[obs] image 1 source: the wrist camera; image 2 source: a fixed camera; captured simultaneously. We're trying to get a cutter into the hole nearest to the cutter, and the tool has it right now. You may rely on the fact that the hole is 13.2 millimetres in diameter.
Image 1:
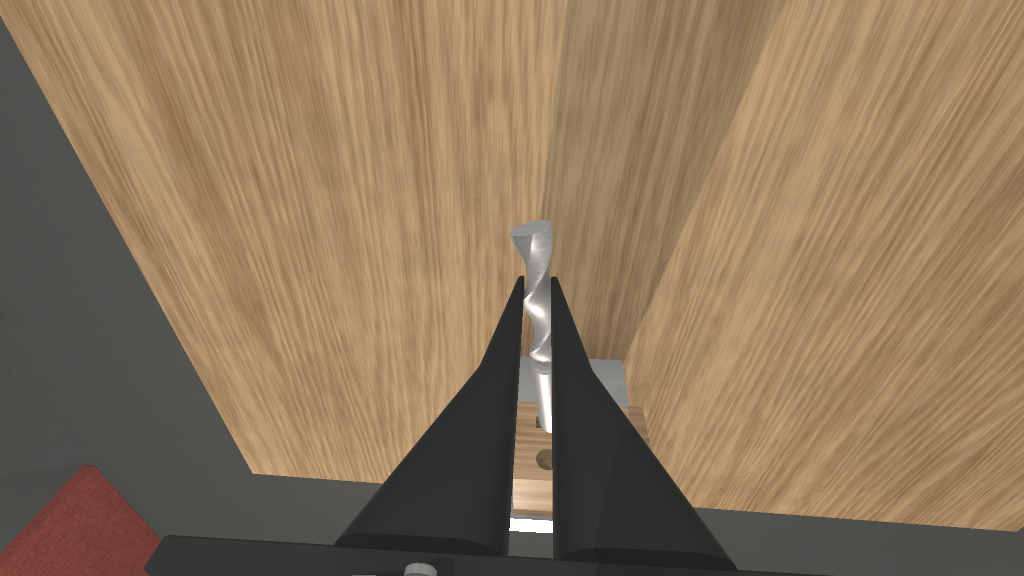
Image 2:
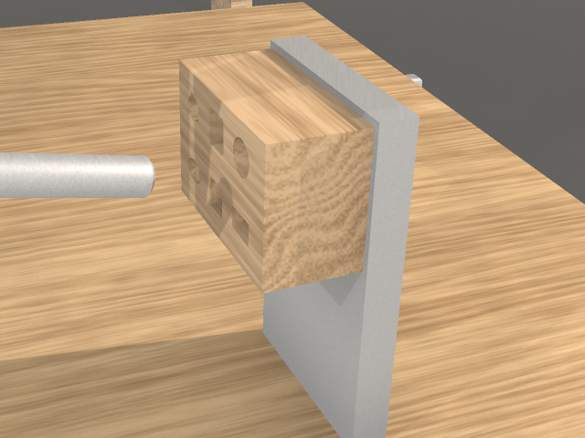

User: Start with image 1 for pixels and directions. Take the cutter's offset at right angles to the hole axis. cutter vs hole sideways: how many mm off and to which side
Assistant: 0.9 mm, right
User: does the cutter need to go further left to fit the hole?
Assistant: yes
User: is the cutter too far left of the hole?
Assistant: no
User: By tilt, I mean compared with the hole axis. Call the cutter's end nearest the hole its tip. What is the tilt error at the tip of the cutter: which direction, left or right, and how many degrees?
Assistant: Right, 4°
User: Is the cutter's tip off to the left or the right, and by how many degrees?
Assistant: The right, 4°
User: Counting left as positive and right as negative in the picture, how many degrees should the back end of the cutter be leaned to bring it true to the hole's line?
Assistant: -4°
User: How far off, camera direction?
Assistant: 1.9 mm too far from the camera.
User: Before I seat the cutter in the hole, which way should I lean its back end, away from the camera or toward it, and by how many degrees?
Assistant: Away from the camera, by 13 degrees.
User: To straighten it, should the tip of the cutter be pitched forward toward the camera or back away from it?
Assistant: The tip should be pitched forward toward the camera.
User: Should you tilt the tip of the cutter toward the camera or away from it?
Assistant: toward
